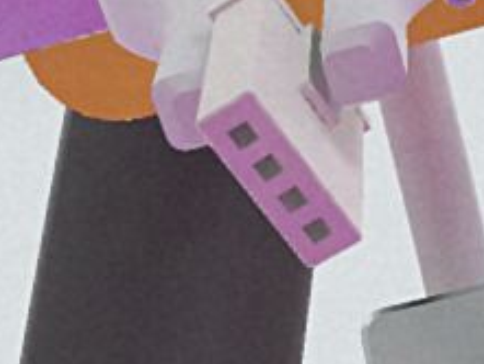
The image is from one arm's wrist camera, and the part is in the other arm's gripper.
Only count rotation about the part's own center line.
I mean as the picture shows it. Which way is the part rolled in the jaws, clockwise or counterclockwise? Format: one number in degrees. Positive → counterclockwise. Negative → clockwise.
18
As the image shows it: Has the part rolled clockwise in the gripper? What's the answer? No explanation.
no
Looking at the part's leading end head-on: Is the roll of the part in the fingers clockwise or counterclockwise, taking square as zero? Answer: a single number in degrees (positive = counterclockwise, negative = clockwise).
18
